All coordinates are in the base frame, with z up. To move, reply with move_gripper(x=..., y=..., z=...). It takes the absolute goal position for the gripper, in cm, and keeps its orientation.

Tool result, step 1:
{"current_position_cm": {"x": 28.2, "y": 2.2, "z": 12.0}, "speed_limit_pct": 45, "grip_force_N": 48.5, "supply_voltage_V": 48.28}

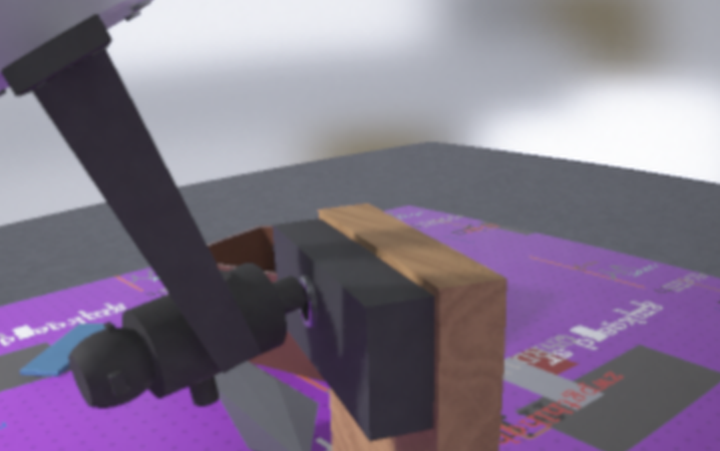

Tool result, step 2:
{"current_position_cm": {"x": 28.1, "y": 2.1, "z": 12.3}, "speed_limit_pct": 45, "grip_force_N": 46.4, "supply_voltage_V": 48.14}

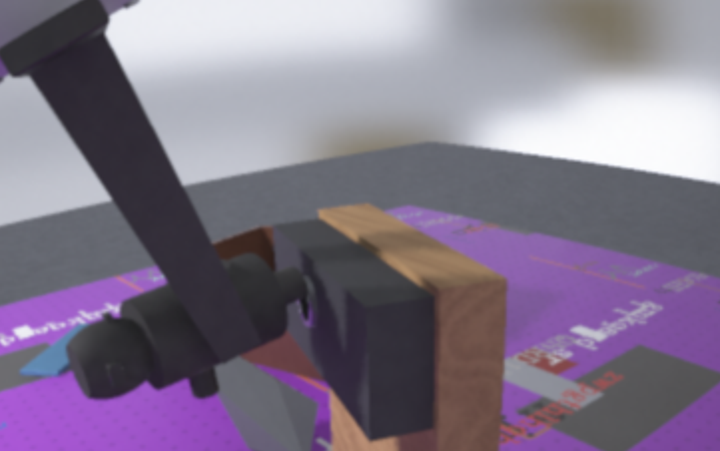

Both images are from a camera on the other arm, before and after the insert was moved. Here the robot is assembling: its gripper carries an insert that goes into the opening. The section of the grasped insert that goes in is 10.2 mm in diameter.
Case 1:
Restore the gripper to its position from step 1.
move_gripper(x=28.2, y=2.2, z=12.0)
